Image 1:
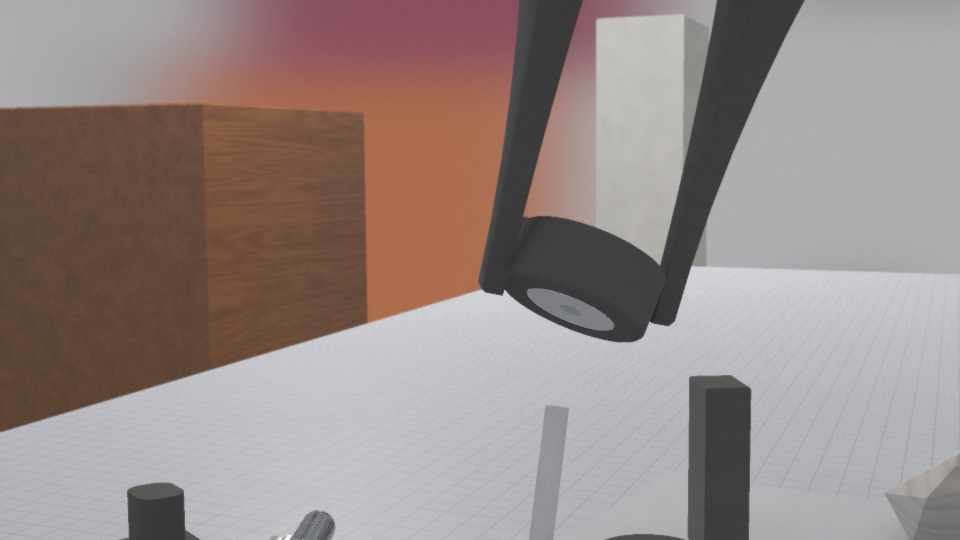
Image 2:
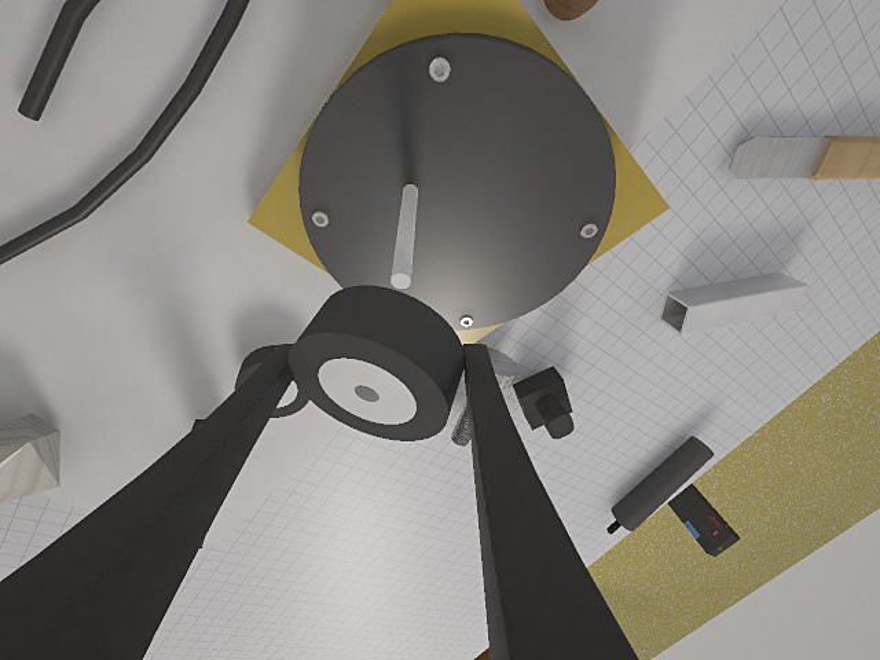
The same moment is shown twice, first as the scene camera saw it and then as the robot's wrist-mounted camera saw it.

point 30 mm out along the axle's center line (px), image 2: [391, 364]
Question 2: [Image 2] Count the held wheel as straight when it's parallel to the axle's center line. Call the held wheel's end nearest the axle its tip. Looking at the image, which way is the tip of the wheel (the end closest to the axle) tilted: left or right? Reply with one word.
right
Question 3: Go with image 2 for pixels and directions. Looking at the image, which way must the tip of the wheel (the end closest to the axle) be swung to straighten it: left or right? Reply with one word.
left
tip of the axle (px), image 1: [557, 407]
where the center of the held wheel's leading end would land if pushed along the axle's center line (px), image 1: [558, 407]
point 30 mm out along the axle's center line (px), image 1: [572, 280]
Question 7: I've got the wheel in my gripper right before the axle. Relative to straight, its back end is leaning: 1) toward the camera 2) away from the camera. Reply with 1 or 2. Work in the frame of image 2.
2
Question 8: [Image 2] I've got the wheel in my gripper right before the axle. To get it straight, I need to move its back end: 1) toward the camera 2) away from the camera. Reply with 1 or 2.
1
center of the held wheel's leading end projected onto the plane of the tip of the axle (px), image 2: [399, 283]
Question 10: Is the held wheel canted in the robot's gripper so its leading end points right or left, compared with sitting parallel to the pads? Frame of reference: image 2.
right
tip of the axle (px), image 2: [400, 281]
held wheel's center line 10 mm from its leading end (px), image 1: [585, 272]
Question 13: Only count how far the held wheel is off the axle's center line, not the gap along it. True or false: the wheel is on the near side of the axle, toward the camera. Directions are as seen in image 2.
False
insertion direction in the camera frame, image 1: [-0.13, 0.97, -0.18]
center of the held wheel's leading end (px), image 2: [392, 343]
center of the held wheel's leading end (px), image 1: [570, 310]
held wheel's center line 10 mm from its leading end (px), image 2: [376, 375]
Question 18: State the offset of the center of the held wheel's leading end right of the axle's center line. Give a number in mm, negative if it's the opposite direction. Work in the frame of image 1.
0.2
